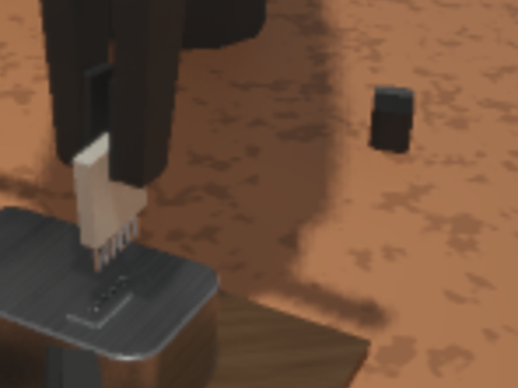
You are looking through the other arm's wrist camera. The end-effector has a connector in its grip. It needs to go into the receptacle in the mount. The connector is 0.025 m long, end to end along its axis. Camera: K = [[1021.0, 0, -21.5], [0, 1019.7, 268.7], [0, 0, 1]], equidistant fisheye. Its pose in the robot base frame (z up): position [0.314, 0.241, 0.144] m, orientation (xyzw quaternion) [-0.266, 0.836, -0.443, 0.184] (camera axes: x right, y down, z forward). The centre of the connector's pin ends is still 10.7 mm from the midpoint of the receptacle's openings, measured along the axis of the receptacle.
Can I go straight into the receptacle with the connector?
No. Tilt the connector's upper end 4° right and 6° away from the camera, pivoting on its tip. Twist it 4° counterclockwise, as seen from its upper end. Move the connector 2 mm left and 2 mm away from the camera. Then push it straight in.

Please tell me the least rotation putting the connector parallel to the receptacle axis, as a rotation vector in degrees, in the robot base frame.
[7, 0, 0]

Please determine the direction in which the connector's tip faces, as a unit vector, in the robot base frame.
[0.00, -0.12, -0.99]
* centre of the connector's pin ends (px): (117, 251)
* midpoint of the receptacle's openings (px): (109, 293)
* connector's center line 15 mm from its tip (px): (111, 186)
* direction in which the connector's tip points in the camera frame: [0.14, 0.78, 0.61]
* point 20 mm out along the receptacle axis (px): (108, 205)
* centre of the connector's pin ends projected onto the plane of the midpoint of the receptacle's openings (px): (116, 298)
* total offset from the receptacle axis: 2 mm
